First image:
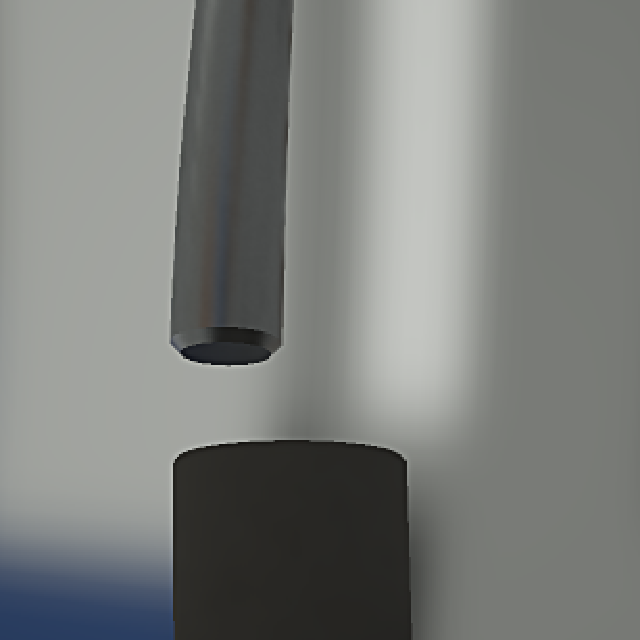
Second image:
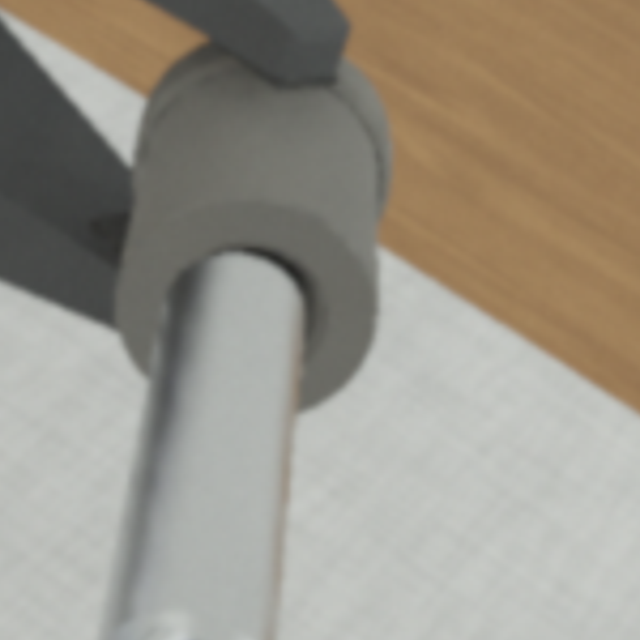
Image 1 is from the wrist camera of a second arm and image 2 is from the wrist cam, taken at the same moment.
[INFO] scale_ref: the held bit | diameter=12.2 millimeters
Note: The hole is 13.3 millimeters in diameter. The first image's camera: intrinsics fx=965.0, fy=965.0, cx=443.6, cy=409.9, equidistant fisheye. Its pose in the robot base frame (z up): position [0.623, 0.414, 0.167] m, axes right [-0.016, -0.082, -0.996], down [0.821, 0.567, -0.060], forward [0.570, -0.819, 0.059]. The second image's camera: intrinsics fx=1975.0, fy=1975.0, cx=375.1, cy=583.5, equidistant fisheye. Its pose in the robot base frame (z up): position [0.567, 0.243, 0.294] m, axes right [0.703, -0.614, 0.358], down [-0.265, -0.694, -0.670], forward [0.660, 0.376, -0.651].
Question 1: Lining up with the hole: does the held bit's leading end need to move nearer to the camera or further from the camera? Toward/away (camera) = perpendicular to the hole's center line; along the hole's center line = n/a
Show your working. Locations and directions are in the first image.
The first image: leading end at [225, 354], hole at [289, 460]
The second image: leading end at [234, 309], hole at [245, 314]
Let g be the gap along the axis, d the offset away from the first image's camera, and s the offset to the right in the first image
s ≈ -6.9 mm
In the first image it looks 11.3 mm out along the axis: 0.99 g - 0.16 d - 0.01 s = 11.3
In the second image it looks -1.0 mm across the axis (right is positive): 1.0 d - 0.01 s = -1.0
Solving: g = 11.2 mm, d = -1.1 mm
Answer: further

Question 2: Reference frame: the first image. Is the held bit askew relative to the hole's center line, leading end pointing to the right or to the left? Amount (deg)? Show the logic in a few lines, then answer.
Leading end at [225, 354]
30 mm back along its center line: [237, 105]
If it were straight, that would be at [236, 107]
The difference has a component of 0.9 px to the right
At about 8.52 px/mm, that's 0.9 / 8.52 = 0.1 mm
Its tail end leans asin(0.1 / 30) = 0° that way
Answer: 0°

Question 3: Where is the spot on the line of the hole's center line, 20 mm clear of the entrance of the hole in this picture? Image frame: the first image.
[290, 281]

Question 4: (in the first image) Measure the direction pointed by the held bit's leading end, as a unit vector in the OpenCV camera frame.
[0.03, 0.98, -0.20]

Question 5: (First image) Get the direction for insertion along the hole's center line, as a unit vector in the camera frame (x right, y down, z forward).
[0.03, 0.98, -0.21]

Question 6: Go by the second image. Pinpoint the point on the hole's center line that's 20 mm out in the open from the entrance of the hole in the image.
[233, 433]

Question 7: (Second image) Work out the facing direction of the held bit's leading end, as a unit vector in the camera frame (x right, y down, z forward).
[0.01, -0.61, 0.79]

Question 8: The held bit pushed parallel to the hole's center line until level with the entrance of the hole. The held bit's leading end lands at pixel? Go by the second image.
[241, 248]

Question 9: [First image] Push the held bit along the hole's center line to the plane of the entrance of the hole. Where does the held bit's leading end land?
[224, 458]

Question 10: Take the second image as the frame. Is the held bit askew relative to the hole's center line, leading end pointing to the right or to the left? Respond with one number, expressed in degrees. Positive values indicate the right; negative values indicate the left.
1

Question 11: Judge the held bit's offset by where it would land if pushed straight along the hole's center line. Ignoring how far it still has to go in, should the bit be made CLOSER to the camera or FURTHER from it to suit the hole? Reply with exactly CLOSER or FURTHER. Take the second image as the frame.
FURTHER

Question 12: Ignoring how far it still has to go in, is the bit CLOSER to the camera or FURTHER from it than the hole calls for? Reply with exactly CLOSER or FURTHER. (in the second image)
CLOSER

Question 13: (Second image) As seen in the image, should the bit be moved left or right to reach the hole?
Right

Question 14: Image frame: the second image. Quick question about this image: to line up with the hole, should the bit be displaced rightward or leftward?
It should be displaced rightward.
